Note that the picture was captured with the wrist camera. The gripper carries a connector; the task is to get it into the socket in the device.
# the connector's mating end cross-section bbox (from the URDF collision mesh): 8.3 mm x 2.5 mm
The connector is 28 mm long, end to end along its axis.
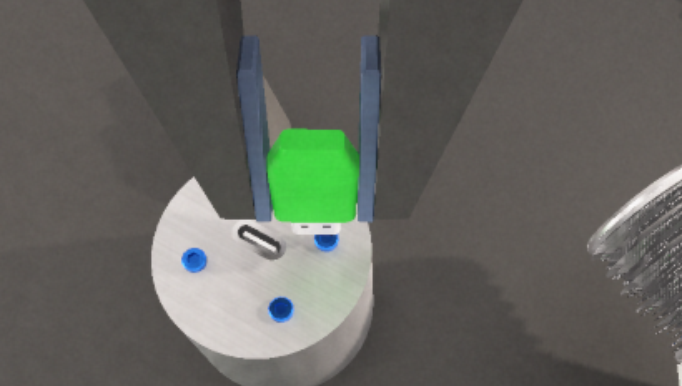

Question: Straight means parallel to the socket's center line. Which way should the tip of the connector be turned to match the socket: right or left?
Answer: Right
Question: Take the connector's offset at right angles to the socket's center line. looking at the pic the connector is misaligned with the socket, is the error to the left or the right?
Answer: to the right
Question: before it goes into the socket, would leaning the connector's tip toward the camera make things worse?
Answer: yes
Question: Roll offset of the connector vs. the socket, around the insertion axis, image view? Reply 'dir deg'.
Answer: ccw 31
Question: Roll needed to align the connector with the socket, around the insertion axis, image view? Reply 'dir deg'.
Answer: cw 31
